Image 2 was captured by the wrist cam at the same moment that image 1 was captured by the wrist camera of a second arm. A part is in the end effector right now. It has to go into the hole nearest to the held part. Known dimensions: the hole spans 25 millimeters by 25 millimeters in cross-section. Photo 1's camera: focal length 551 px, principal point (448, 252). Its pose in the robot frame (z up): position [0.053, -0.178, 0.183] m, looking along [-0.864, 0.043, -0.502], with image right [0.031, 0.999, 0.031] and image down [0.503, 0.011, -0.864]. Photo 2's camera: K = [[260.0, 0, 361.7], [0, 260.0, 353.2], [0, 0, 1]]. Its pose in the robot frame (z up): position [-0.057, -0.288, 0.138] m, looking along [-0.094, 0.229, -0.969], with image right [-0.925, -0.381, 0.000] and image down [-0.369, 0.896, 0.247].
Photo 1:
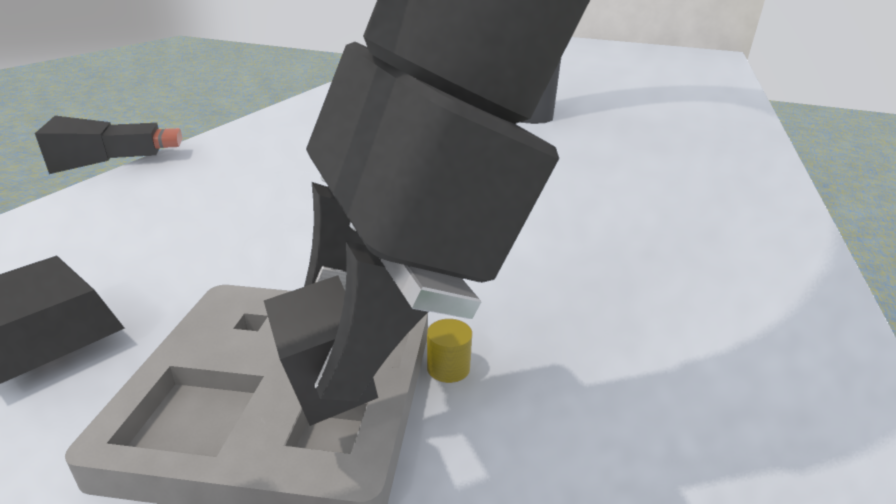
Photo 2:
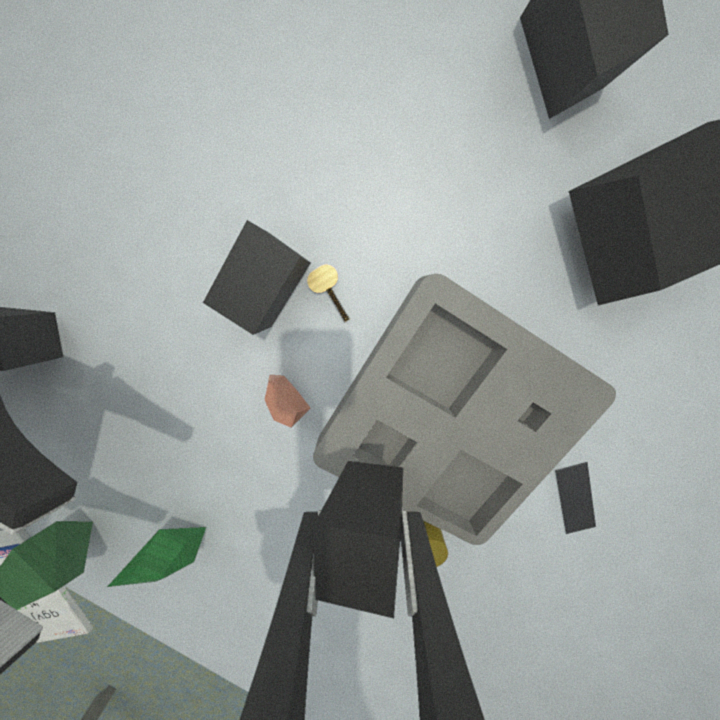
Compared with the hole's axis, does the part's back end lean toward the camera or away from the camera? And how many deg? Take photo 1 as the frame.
Toward, 13°
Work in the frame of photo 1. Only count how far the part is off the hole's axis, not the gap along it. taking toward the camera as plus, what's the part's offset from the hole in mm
+6 mm
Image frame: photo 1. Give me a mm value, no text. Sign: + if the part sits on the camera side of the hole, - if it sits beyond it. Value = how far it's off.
6
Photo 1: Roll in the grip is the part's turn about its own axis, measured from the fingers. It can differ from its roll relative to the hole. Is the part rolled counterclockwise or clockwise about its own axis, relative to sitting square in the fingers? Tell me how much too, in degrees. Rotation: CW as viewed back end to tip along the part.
Clockwise, 1°
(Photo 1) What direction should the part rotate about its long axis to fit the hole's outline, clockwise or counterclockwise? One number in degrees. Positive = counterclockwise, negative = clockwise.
-31
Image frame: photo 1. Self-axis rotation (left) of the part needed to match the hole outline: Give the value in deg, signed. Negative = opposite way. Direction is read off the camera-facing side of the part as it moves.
+31
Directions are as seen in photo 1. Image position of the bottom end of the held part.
(334, 383)
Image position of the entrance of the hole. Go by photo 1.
(327, 423)
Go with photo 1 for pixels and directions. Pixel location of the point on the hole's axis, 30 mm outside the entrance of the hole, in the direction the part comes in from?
(321, 364)
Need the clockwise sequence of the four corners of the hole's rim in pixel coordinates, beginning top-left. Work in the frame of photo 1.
(307, 396), (367, 403), (350, 452), (284, 445)
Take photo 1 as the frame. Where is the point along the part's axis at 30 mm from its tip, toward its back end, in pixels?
(317, 333)
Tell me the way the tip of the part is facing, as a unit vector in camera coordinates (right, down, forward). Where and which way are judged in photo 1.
[0.04, 0.71, 0.71]
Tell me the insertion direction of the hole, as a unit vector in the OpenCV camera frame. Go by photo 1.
[-0.03, 0.86, 0.50]
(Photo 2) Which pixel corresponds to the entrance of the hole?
(384, 449)
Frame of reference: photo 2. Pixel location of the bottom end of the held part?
(374, 490)
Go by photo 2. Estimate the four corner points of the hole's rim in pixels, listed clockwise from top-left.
(377, 420), (417, 442), (391, 477), (352, 456)
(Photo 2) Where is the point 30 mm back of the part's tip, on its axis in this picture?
(360, 544)
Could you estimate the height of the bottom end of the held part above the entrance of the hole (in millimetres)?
25 mm
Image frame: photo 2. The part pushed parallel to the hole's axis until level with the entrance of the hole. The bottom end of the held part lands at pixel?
(372, 454)
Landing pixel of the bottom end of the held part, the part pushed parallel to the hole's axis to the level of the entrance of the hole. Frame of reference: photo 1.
(339, 433)
